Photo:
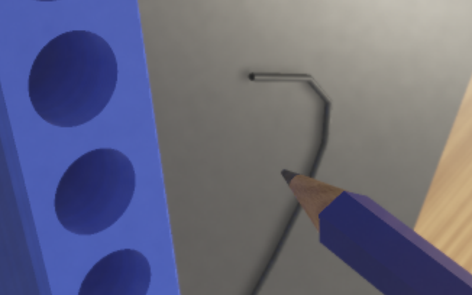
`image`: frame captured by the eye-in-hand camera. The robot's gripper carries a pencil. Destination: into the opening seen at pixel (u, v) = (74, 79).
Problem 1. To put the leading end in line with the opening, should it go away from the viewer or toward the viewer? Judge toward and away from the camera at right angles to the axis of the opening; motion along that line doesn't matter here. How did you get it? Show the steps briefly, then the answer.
Leading end at [283, 171], opening at [74, 79]
Gap along the axis ≈ 40.9 mm
Pushed straight in, it lands at [114, 94]
Its miss has a component of 42.2 px away from the viewer
Scale that way ≈ 4.61 px/mm
Offset = 42.2 / 4.61 = 9.2 mm
Answer: toward
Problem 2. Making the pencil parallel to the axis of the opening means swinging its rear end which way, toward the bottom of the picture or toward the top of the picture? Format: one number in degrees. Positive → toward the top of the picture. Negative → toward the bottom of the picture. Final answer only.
+10
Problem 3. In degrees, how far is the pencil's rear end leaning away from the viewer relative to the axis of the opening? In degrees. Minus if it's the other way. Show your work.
If it were straight, the pencil would be seen about 53° from end-on
It's seen about 44° from end-on
Its rear end leans 53 - 44 = 9° toward the viewer, so its leading end points away from the viewer
Answer: -9
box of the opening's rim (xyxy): [28, 30, 117, 127]
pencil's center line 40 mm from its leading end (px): [436, 291]
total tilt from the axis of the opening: 14°
